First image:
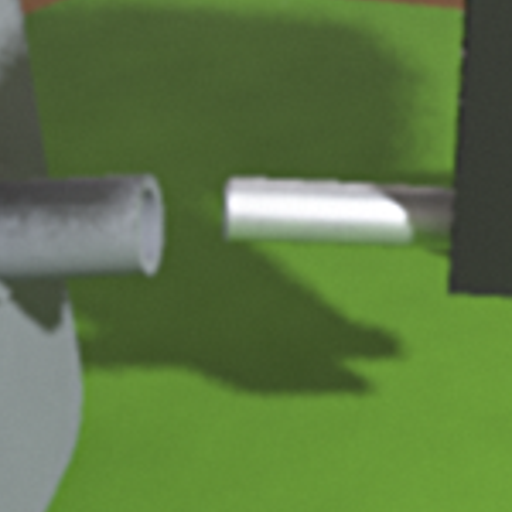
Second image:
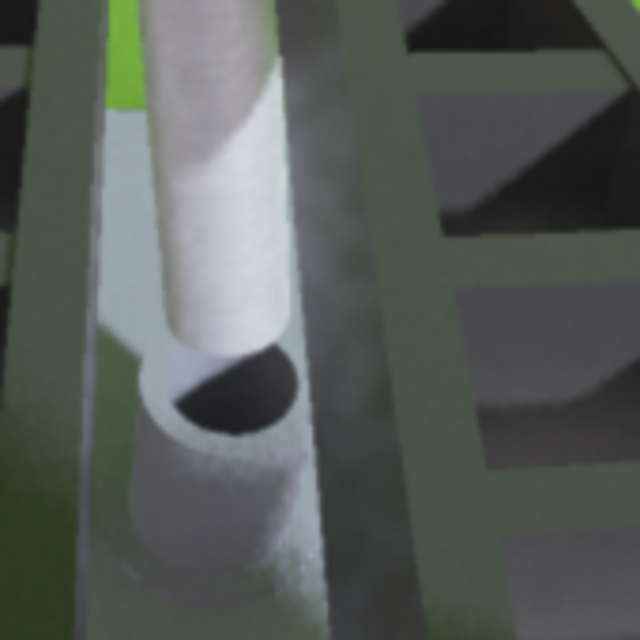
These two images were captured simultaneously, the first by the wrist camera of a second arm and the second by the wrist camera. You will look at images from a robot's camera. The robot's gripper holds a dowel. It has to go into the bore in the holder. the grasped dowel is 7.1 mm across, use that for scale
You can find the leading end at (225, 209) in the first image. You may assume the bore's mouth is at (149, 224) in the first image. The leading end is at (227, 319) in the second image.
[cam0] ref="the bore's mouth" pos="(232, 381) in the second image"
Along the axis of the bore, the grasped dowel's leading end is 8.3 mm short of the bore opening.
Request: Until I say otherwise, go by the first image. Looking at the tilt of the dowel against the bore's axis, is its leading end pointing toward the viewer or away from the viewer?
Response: toward

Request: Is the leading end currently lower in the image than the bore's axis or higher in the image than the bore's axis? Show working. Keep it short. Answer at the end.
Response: Leading end at (225, 209), bore at (149, 224)
Gap along the axis ≈ 8.3 mm
Pushed straight in, it lands at (150, 212)
Its miss has a component of 11.6 px toward the top of the picture
Scale that way ≈ 8.84 px/mm
Offset = 11.6 / 8.84 = 1.3 mm
So: higher

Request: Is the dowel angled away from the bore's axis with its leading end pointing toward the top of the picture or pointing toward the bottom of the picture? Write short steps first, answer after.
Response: Leading end at (225, 209)
20 mm back along its center line: (401, 216)
If it were straight, that would be at (401, 200)
The difference has a component of 15.9 px toward the bottom of the picture
At about 8.61 px/mm, that's 15.9 / 8.61 = 1.8 mm
Its back end leans asin(1.8 / 20) = 5° that way, so its leading end points toward the top of the picture
So: up
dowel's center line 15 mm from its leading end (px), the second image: (215, 125)
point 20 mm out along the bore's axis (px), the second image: (262, 181)
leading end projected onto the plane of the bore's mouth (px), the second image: (217, 394)

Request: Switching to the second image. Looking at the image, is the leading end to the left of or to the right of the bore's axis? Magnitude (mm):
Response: 0.8 mm left
